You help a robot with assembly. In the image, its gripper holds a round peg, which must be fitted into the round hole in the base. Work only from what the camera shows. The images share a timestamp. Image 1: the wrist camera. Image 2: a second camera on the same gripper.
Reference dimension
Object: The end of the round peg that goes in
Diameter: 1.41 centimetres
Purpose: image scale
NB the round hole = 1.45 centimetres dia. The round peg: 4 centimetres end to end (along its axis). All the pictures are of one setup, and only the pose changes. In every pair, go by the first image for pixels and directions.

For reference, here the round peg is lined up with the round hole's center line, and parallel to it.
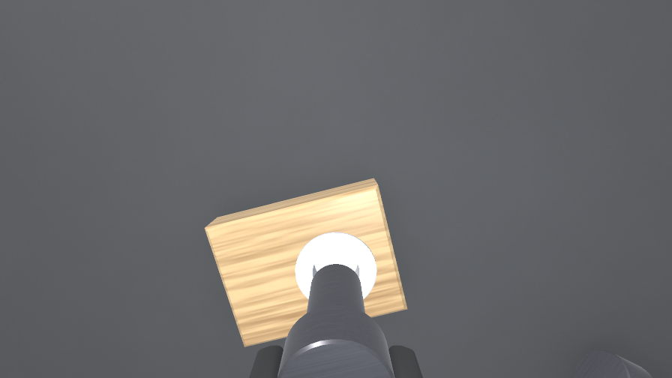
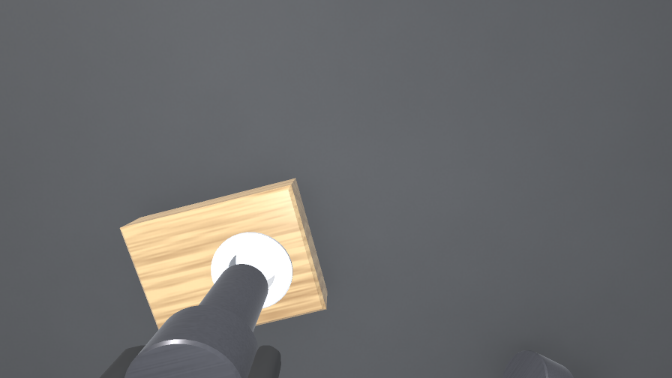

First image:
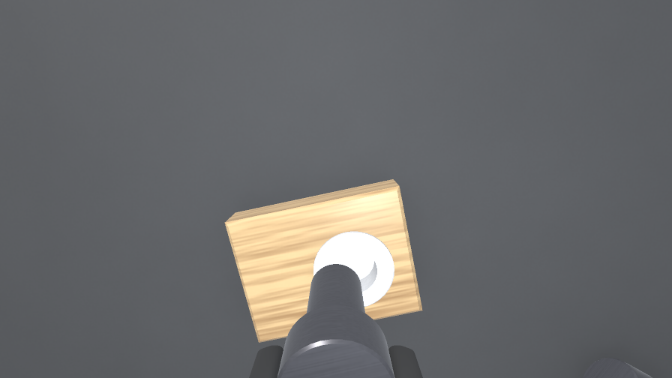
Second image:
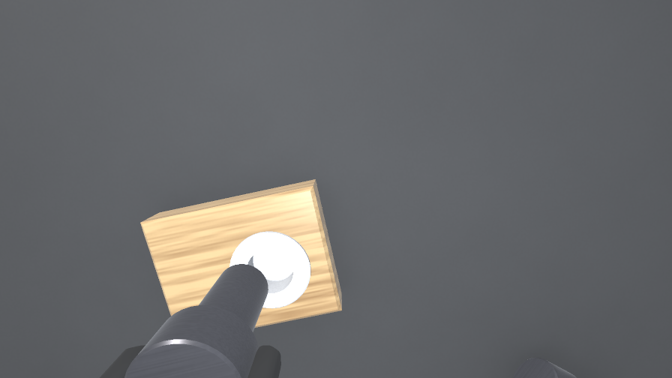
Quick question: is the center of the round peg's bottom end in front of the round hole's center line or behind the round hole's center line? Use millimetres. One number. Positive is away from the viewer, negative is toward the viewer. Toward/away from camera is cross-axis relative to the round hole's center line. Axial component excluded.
-0.4
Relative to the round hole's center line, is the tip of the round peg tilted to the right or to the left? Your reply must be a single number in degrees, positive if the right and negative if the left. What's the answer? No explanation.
0
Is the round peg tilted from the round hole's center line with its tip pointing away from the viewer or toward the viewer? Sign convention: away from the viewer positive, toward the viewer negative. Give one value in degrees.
0
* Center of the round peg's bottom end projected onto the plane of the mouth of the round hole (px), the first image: [335, 271]
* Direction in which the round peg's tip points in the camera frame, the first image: [0.00, -0.19, 0.98]

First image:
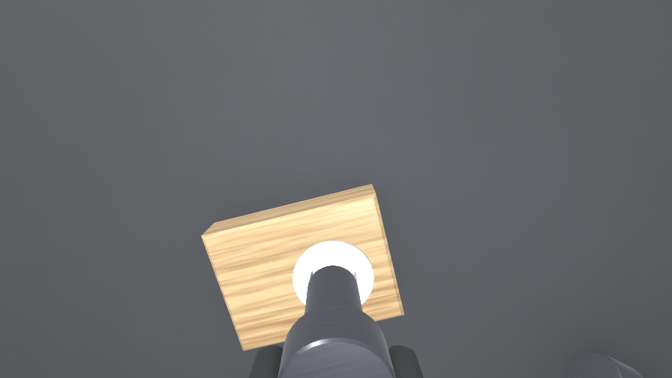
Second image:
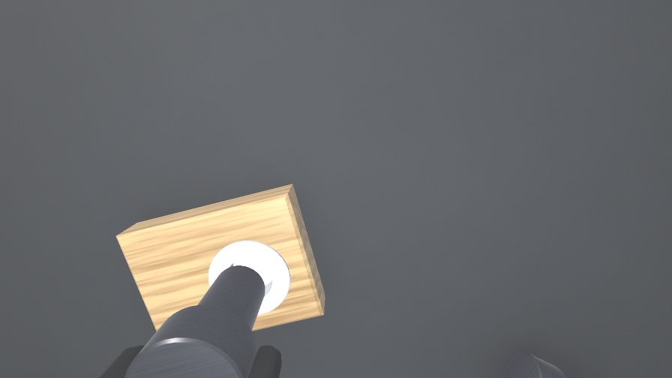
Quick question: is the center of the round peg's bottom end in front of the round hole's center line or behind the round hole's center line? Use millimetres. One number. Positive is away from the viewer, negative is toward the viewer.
-2.4
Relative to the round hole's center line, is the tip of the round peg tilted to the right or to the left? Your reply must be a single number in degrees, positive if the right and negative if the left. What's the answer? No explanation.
-1
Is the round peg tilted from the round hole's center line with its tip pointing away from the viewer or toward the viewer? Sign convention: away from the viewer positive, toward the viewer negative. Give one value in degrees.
4
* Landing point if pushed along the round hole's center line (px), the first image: [333, 273]
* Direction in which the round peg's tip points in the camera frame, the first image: [-0.03, -0.17, 0.98]

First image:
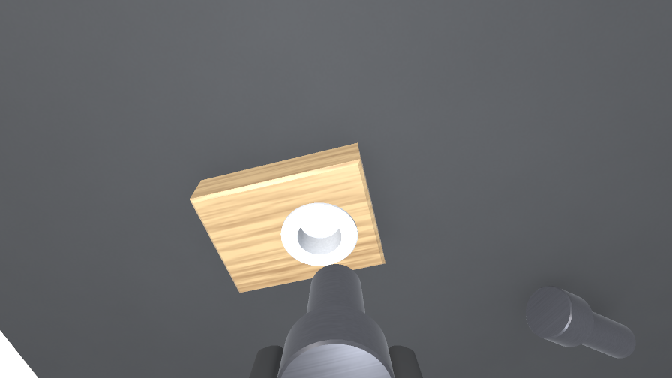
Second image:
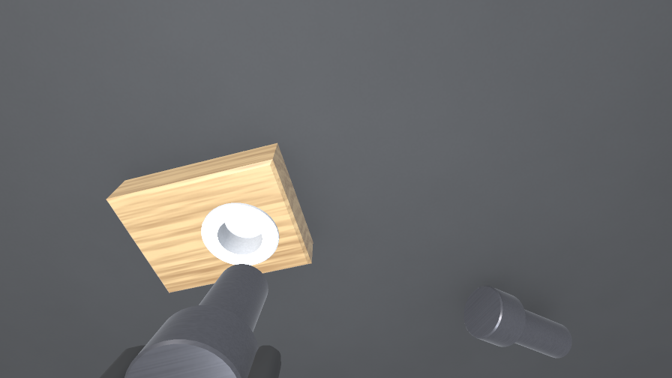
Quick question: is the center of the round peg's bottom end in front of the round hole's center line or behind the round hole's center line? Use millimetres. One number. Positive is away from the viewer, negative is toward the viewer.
1.5
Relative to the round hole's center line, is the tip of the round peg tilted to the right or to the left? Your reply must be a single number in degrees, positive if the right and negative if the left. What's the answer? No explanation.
1
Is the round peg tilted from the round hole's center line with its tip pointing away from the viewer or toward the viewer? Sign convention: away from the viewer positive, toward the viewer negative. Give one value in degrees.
19
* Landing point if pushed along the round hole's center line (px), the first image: [334, 241]
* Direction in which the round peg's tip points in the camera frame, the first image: [0.00, -0.19, 0.98]

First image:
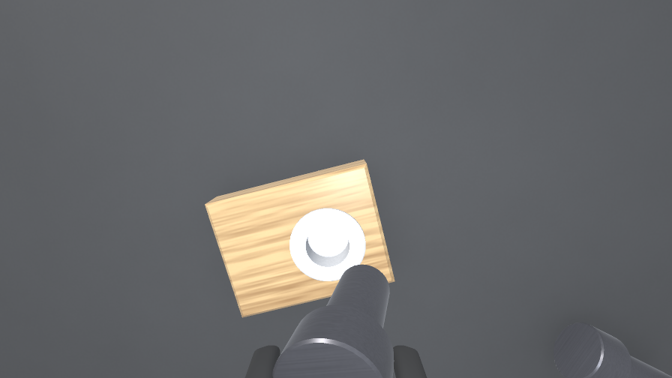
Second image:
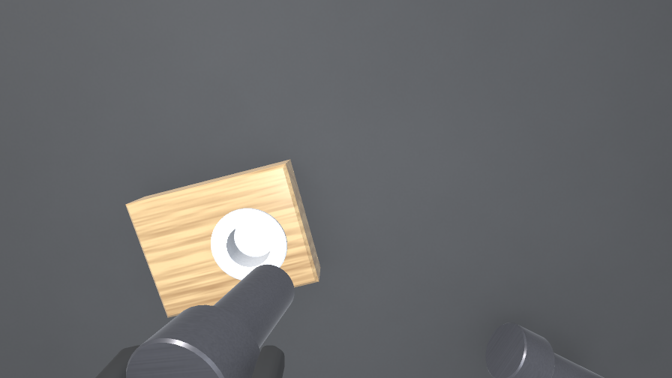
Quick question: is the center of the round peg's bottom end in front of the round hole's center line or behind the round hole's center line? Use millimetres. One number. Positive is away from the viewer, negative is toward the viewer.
5.7
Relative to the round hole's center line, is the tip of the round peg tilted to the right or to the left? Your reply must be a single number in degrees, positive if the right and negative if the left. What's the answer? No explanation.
13
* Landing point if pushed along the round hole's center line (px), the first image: [359, 260]
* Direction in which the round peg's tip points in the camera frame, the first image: [0.23, -0.19, 0.96]
